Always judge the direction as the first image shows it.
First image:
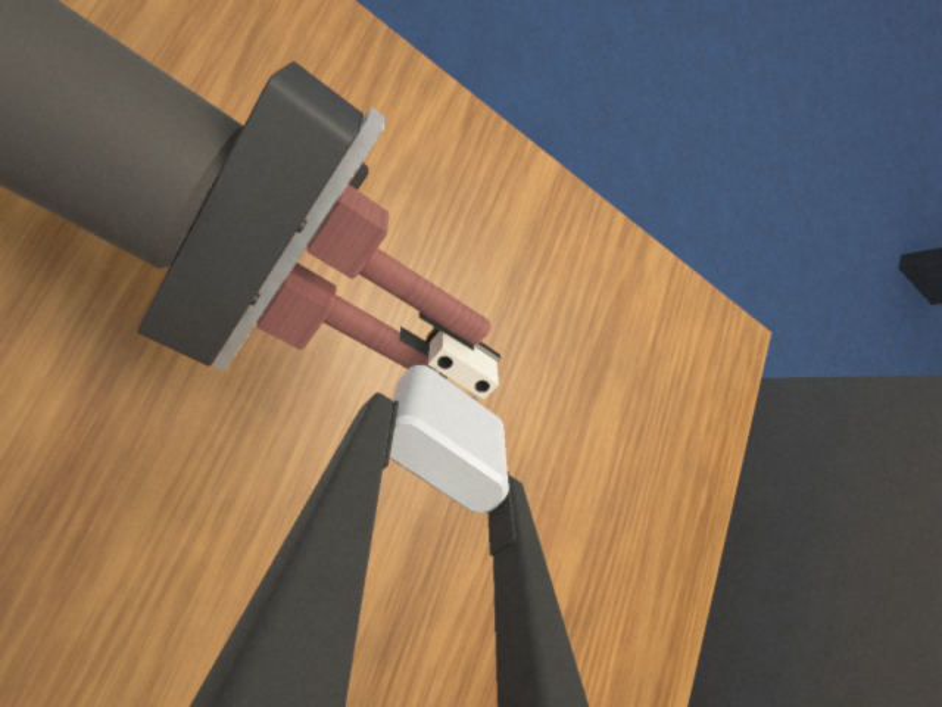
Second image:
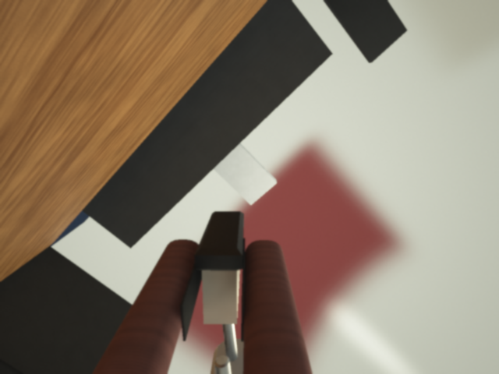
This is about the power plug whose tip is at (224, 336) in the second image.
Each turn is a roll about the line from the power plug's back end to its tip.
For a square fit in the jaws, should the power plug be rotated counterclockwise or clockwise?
Clockwise

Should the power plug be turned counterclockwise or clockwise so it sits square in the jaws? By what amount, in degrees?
2° clockwise
